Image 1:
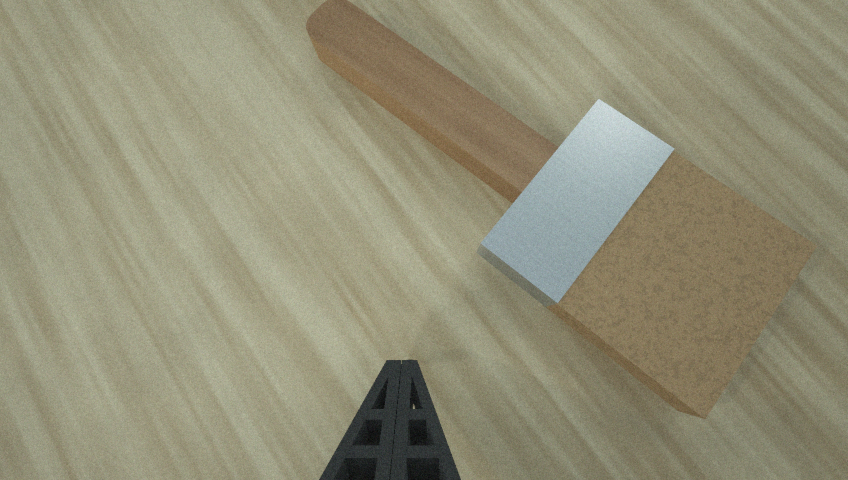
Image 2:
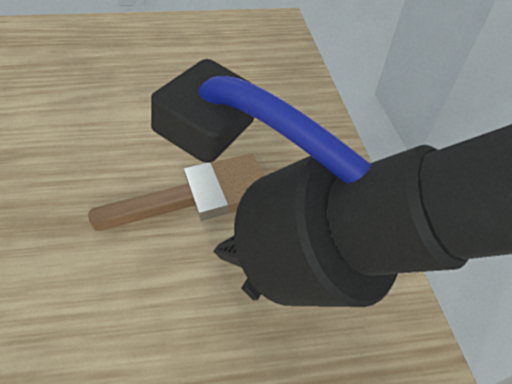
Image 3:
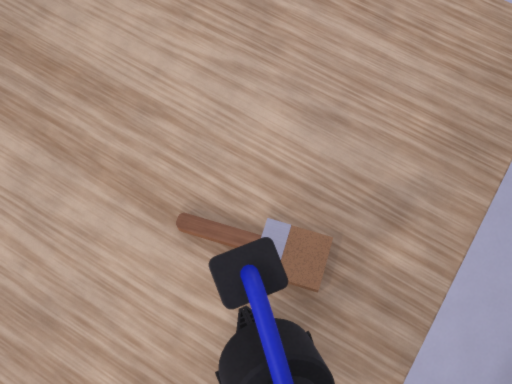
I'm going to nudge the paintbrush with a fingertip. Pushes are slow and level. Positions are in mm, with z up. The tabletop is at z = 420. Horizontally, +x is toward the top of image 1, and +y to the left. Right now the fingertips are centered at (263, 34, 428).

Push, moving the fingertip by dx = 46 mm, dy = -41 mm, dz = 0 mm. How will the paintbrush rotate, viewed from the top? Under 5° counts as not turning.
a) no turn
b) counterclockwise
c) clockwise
a

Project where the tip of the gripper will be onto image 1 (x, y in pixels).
(542, 209)
